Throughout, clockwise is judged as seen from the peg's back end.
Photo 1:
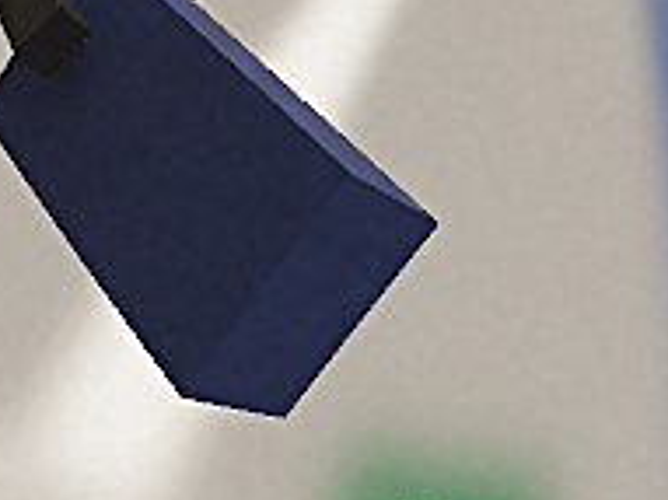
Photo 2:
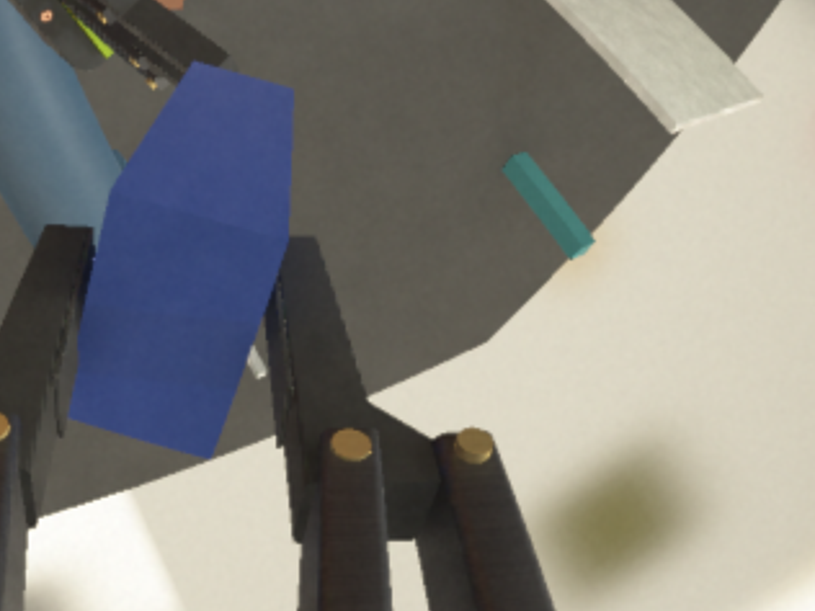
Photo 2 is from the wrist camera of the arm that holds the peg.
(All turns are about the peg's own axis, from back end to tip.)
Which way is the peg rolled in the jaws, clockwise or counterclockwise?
clockwise
